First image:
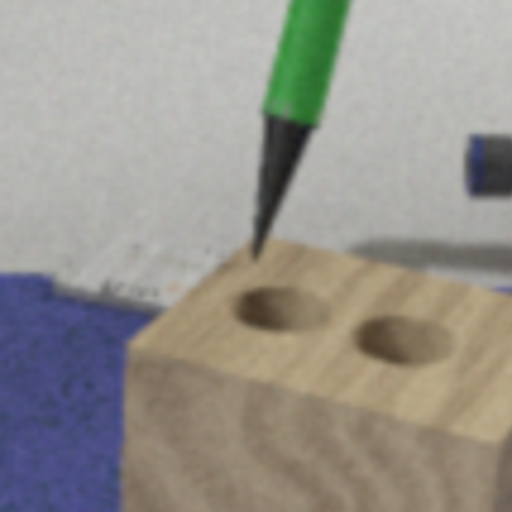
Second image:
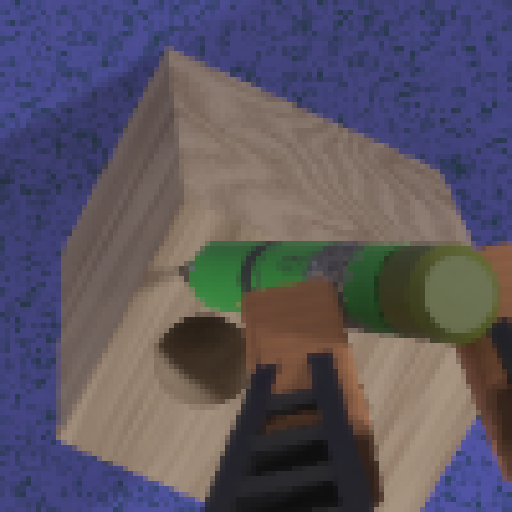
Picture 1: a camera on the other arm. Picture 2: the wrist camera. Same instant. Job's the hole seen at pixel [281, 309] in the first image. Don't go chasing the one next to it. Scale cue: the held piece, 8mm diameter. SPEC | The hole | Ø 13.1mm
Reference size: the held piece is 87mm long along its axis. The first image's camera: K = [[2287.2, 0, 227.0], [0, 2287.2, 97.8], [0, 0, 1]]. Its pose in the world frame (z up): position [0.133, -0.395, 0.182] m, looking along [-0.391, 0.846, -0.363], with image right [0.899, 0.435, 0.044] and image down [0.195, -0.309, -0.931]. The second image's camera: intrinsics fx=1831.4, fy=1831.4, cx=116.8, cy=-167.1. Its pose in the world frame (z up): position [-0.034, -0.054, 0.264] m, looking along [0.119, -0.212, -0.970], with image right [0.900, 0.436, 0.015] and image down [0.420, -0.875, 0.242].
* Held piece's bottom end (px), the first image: [253, 262]
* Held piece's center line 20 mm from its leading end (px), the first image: [291, 114]
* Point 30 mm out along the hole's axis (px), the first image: [294, 85]
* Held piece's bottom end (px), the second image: [179, 272]
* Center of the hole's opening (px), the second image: [204, 361]
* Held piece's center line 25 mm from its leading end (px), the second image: [236, 276]
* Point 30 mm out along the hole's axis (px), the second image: [221, 501]
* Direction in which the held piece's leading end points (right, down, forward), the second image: [-0.23, 0.21, 0.95]
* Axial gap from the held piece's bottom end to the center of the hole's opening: 0 mm
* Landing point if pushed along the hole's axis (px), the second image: [179, 270]
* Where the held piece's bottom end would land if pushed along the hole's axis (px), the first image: [253, 264]

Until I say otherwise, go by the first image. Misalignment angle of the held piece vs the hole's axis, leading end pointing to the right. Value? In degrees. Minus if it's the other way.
-11.2

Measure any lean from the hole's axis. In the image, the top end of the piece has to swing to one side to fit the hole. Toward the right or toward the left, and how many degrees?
Toward the left, 11.2°

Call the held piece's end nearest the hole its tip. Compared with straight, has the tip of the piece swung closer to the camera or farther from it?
closer

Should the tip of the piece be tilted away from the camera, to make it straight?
Yes

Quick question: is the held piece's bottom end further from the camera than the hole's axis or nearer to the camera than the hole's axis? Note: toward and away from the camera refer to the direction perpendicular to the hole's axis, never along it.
Further

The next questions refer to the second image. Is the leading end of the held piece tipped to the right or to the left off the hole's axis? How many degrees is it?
15.0 degrees left

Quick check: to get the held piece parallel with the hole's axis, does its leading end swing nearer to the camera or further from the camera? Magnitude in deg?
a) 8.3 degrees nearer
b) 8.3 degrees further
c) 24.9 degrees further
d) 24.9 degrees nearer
d
